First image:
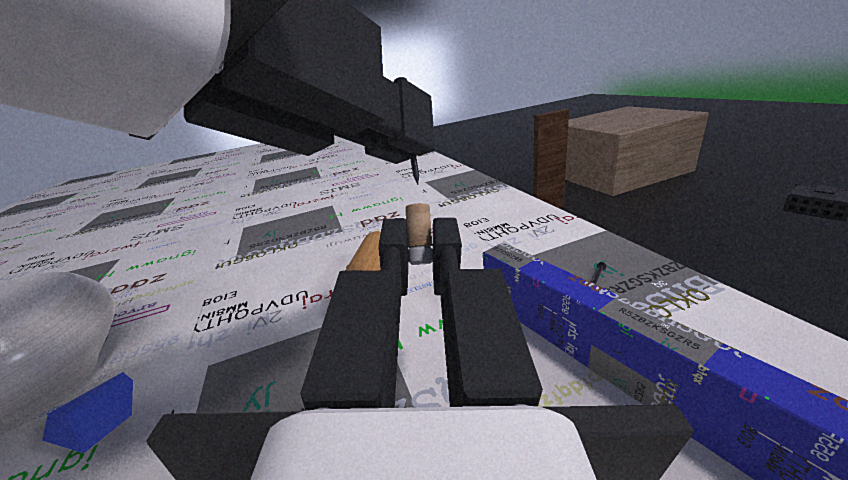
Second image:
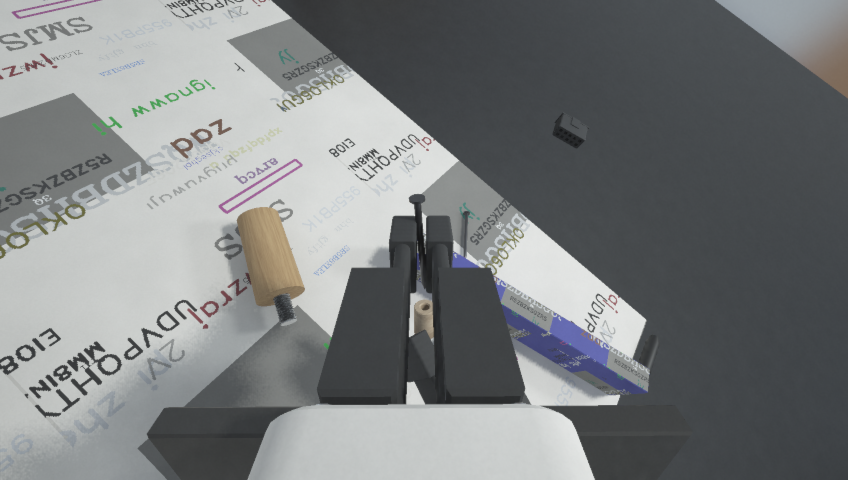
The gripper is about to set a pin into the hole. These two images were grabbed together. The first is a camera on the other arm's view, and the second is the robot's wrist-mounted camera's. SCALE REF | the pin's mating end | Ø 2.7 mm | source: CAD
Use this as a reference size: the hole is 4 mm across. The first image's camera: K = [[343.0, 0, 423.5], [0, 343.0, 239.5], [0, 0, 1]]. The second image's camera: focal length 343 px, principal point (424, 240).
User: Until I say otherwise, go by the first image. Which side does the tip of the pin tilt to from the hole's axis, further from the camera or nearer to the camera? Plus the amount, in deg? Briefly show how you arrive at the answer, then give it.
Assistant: Tip at (417, 184)
10 mm back along its center line: (413, 161)
If it were straight, that would be at (416, 161)
The difference has a component of 0.1 px nearer to the camera
At about 0.82 px/mm, that's 0.1 / 0.82 = 0.1 mm
Its tail end leans asin(0.1 / 10) = 1° that way, so its tip points further from the camera
So: 1 degree further
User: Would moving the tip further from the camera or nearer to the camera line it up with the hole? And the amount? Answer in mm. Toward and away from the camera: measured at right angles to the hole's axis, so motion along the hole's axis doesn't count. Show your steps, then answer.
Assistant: The first image: tip at (417, 184), hole at (417, 205)
The second image: tip at (424, 289), hole at (424, 306)
Let g be the gap along the axis, d the offset away from the first image's camera, and s the offset to the right in the first image
s ≈ 0.7 mm
In the first image it looks 8.7 mm out along the axis: 0.98 g - 0.22 d = 8.7
In the second image it looks 7.4 mm out along the axis: 0.73 g + 0.53 d + 0.43 s = 7.4
Solving: g = 9.1 mm, d = 0.9 mm
So: 0.9 mm nearer
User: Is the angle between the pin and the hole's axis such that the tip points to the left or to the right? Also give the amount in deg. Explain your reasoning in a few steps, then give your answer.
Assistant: Tip at (417, 184)
10 mm back along its center line: (413, 161)
If it were straight, that would be at (416, 161)
The difference has a component of 2.4 px to the left
At about 2.38 px/mm, that's 2.4 / 2.38 = 1.0 mm
Its tail end leans asin(1.0 / 10) = 6° that way, so its tip points to the right
So: 6 degrees right
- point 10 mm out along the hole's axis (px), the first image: (415, 182)
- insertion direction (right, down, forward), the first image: [0.07, 0.99, -0.12]
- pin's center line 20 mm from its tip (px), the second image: (421, 254)
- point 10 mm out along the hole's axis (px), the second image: (424, 289)
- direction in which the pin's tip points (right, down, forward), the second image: [0.07, 0.81, 0.59]
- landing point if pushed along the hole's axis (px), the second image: (424, 304)
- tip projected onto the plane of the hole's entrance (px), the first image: (419, 206)
